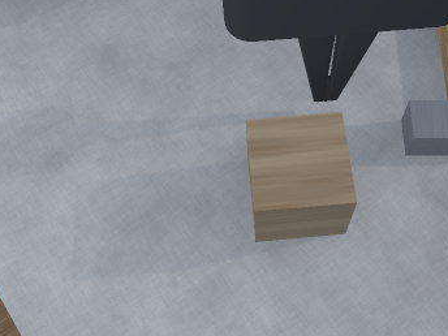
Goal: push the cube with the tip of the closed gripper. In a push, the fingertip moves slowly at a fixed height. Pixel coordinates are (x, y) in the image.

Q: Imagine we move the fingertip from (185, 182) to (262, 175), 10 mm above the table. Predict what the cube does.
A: It slides, and turns clockwise by about 15° (seen from above).
